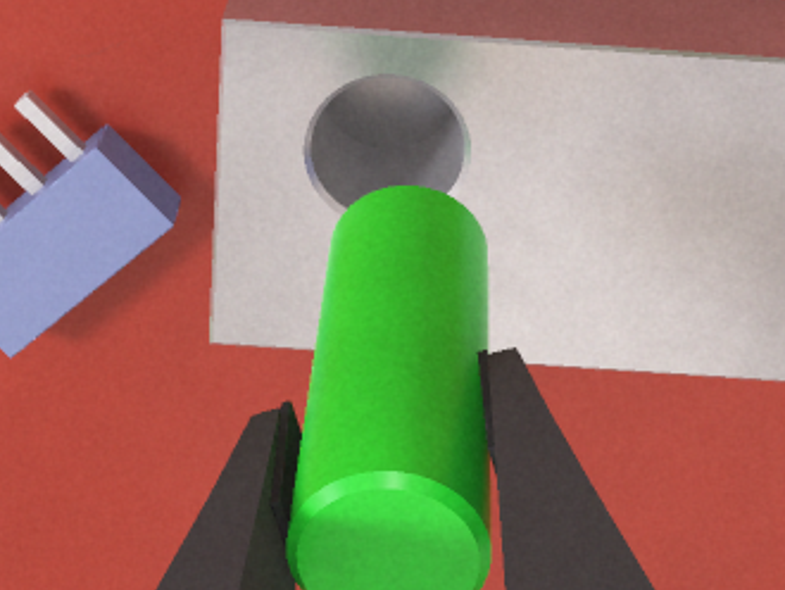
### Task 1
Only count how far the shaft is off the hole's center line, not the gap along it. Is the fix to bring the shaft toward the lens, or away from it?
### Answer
Away from the lens, 2.2 mm.
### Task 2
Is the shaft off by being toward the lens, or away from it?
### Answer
Toward the lens, 2.2 mm.
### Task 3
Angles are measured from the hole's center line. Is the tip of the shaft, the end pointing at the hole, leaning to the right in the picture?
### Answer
Yes
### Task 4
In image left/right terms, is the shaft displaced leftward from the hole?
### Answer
No
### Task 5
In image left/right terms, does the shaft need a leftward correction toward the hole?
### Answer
Yes
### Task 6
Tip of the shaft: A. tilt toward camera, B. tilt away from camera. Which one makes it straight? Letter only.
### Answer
B
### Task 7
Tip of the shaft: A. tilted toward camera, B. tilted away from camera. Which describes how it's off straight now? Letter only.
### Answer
A
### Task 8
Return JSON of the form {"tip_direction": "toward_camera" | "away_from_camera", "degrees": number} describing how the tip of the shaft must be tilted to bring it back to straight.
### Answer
{"tip_direction": "away_from_camera", "degrees": 6}
